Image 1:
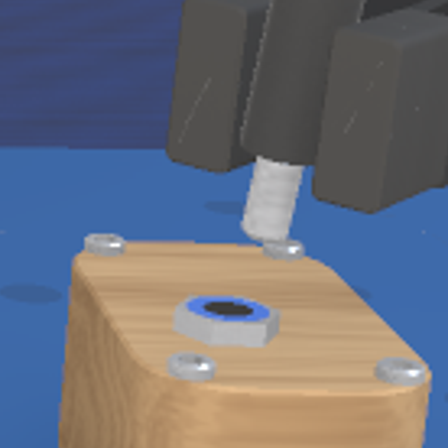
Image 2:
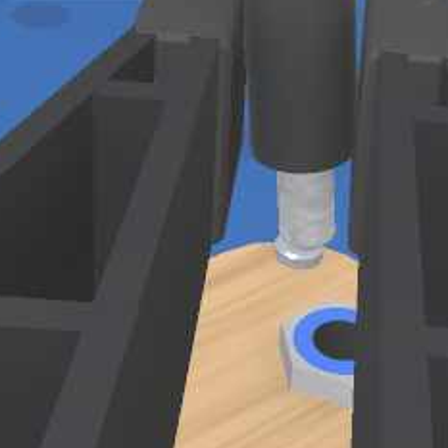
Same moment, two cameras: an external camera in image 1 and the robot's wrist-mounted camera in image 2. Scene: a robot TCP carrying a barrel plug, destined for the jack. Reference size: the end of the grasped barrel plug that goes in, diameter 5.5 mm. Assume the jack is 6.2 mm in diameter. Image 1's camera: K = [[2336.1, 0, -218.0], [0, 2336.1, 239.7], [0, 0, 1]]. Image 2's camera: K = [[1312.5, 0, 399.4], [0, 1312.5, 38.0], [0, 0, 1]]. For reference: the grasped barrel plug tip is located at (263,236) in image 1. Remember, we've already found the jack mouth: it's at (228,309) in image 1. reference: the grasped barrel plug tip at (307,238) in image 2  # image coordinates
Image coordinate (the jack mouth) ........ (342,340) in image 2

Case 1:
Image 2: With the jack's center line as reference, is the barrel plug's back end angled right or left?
Left

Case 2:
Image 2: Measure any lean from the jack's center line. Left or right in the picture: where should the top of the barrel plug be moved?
Right

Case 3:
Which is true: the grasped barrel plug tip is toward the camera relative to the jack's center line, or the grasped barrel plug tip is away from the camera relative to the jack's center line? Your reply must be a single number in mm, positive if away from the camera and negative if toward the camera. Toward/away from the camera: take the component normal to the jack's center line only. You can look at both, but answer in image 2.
2

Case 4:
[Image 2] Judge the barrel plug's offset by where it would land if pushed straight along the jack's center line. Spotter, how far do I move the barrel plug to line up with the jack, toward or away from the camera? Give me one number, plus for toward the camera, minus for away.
+2 mm

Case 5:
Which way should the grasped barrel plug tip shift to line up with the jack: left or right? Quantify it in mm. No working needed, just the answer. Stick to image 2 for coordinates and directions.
Right, 5 mm
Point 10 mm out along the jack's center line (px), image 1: (236,230)
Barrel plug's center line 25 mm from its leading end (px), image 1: (309,37)
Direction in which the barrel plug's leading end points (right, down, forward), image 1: [-0.14, 0.92, 0.36]
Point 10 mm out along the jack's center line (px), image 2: (354,262)
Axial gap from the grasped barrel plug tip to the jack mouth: 11 mm
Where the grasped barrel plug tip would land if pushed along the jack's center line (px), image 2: (296,322)
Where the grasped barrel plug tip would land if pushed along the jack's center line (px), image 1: (254,321)

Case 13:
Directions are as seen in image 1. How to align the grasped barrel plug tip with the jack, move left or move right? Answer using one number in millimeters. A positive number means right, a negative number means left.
-3
